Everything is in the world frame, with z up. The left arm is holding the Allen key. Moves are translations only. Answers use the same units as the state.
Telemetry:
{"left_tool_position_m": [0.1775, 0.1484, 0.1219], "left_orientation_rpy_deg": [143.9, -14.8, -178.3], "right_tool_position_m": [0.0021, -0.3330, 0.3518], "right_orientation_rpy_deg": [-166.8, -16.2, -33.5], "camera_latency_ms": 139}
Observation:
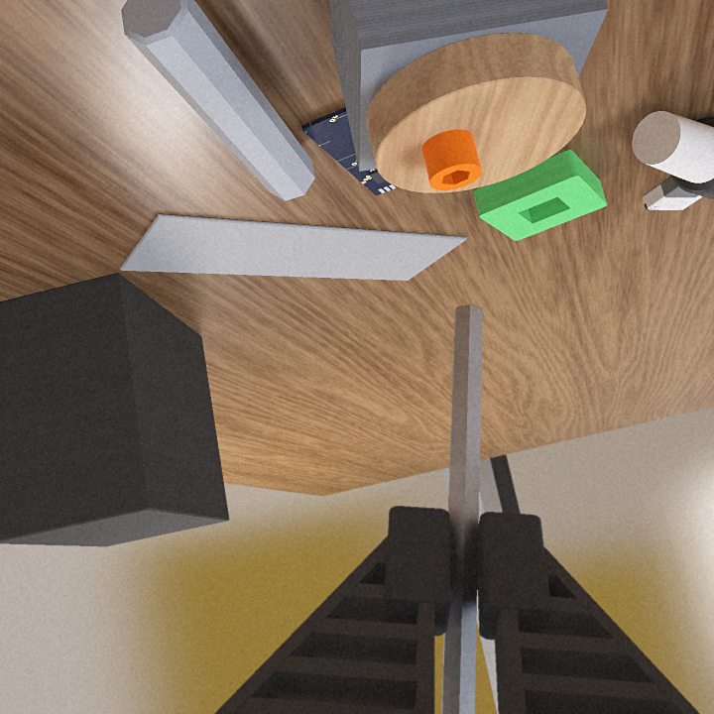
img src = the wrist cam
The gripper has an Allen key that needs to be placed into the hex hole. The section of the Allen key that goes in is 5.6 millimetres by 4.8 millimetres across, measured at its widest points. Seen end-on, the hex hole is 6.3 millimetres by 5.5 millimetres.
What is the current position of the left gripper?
[0.1775, 0.1484, 0.1219]

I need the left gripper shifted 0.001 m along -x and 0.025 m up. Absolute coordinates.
[0.1765, 0.1484, 0.1469]
